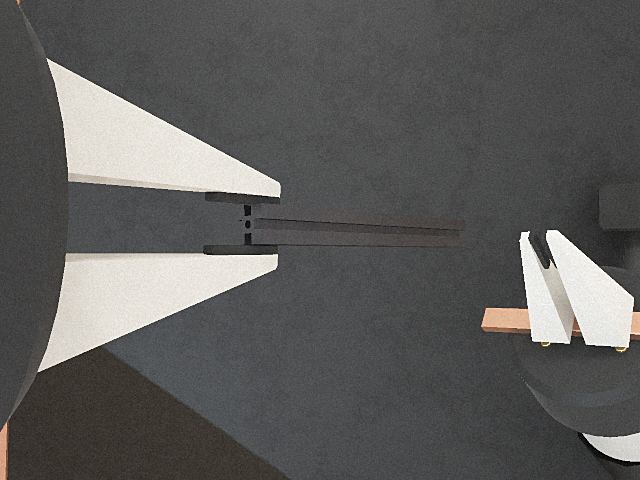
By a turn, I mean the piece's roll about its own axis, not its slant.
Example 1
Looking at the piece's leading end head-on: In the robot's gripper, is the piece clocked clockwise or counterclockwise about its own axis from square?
Clockwise
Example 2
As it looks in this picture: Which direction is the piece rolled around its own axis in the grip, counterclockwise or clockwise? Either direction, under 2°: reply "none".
Counterclockwise
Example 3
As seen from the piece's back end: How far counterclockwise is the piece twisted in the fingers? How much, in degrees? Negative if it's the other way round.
4.6
